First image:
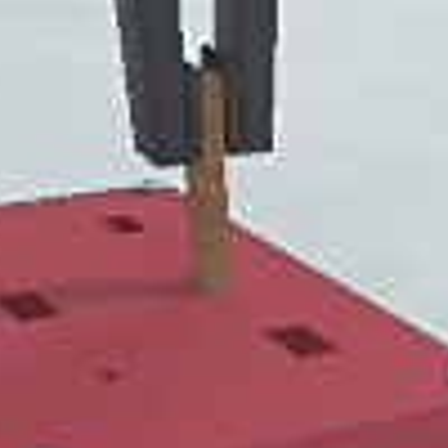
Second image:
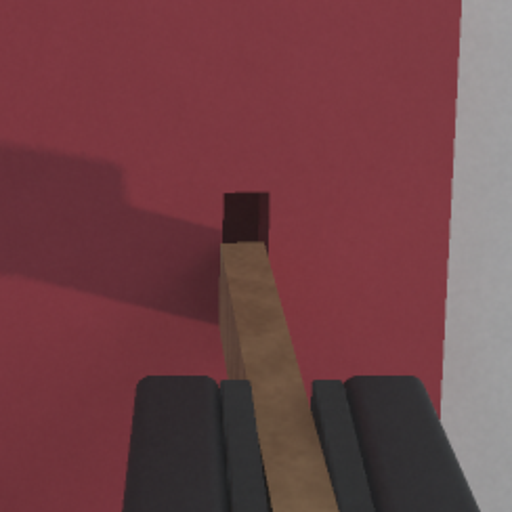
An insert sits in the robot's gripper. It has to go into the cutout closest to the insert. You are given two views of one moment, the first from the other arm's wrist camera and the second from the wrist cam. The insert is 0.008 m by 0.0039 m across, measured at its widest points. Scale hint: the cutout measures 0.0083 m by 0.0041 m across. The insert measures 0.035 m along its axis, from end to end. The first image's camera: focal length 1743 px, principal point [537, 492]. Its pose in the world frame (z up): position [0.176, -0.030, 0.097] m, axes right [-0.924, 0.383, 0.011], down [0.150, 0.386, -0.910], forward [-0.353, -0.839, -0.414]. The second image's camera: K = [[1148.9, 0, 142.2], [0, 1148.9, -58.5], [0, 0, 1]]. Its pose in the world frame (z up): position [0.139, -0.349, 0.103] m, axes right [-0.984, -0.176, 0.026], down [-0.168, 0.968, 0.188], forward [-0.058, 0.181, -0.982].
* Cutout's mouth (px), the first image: [203, 277]
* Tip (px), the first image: [212, 283]
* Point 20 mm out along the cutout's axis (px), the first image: [195, 157]
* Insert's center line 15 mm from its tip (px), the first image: [206, 193]
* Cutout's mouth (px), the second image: [245, 236]
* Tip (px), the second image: [241, 284]
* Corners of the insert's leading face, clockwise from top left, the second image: [220, 243], [264, 242], [262, 326], [219, 326]
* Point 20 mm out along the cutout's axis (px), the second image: [278, 361]
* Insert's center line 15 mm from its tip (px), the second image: [263, 383]
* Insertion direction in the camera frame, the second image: [-0.03, -0.19, 0.98]
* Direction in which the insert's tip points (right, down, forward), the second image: [-0.02, -0.20, 0.98]
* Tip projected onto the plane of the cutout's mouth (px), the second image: [241, 283]
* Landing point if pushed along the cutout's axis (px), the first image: [212, 284]

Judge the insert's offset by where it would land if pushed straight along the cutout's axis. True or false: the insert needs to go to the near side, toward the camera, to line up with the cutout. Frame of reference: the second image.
True

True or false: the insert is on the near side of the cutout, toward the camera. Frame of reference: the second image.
False
